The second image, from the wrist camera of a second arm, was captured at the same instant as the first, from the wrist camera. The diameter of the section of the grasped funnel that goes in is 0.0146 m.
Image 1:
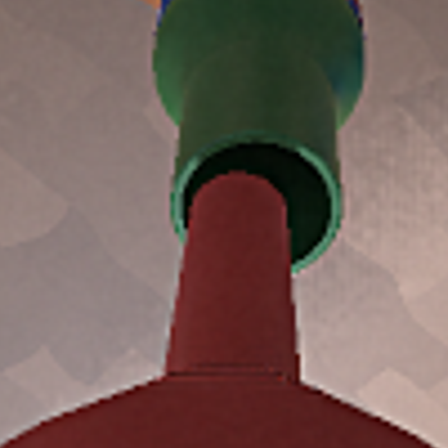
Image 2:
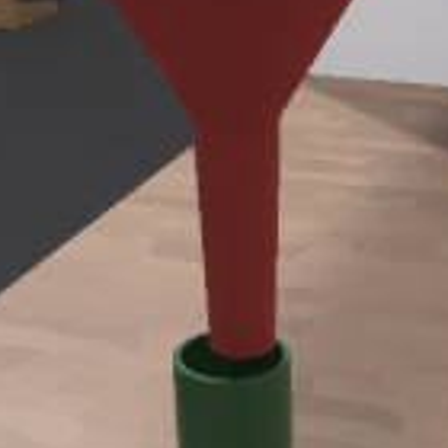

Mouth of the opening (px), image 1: (256,209)
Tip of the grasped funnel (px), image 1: (238,214)
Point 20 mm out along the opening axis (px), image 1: (254,294)
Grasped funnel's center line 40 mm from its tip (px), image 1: (230,407)
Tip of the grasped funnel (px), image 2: (242,342)
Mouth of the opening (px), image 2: (231,353)
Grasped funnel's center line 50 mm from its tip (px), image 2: (234,64)
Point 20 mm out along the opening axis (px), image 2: (228,250)
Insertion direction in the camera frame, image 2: [0.01, 0.88, 0.47]
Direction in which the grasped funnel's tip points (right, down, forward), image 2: [0.01, 0.88, 0.47]
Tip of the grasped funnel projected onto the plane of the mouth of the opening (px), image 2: (243,351)
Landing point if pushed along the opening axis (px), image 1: (238,208)
